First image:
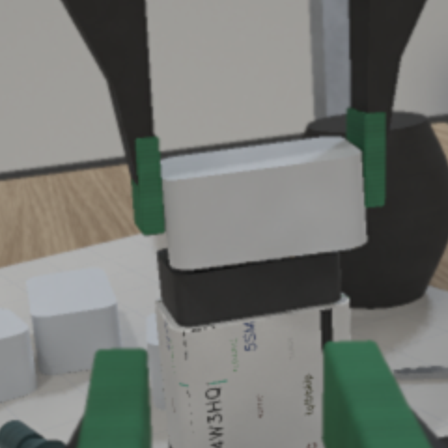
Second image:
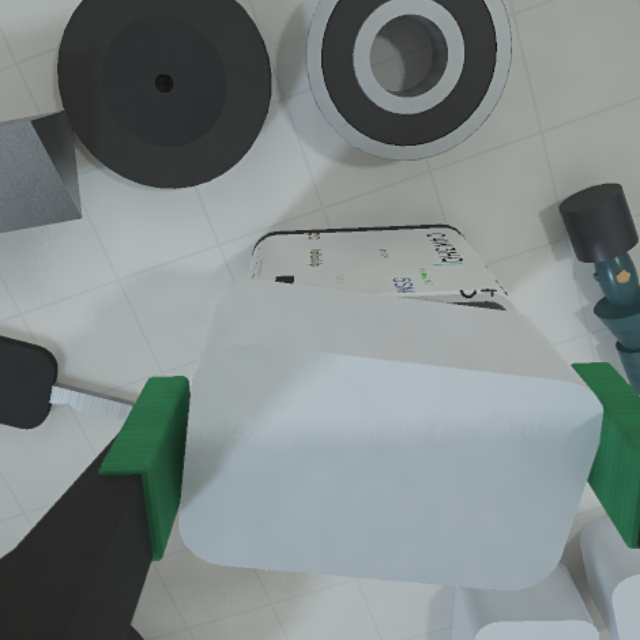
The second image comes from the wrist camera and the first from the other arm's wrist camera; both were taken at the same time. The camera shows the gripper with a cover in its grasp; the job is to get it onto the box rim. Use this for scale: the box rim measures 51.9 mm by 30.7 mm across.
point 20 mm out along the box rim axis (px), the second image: (400, 476)

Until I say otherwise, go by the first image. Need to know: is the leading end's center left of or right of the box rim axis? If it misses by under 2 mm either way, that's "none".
right

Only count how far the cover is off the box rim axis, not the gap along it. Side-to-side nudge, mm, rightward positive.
-5 mm
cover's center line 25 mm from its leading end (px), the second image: (387, 472)

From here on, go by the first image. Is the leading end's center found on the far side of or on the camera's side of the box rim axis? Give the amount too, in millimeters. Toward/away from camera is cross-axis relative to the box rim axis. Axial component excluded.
camera's side, 5 mm

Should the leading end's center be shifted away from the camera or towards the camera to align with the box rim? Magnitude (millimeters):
away, 5 mm

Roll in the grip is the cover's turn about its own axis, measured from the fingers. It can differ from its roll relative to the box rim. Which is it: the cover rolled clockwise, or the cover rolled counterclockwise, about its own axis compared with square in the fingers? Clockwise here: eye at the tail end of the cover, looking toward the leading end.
clockwise

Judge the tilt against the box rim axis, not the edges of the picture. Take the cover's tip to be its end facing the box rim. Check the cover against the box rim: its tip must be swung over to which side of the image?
Left

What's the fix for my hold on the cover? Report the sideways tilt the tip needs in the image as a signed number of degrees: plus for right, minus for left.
-2°
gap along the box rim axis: 3 mm
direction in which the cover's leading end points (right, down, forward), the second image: [-0.04, -0.37, 0.93]
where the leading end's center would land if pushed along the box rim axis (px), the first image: (263, 253)
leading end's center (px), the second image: (368, 391)
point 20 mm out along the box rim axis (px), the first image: (240, 186)

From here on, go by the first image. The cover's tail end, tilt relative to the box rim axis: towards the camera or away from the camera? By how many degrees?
away, 1°

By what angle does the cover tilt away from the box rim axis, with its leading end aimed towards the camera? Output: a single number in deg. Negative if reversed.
1
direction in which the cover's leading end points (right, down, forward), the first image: [0.13, 0.95, 0.30]
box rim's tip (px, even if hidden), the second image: (387, 415)
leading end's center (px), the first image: (263, 242)
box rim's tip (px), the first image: (245, 249)
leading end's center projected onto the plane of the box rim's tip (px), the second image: (366, 382)

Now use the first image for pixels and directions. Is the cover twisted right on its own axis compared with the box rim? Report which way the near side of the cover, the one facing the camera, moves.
no
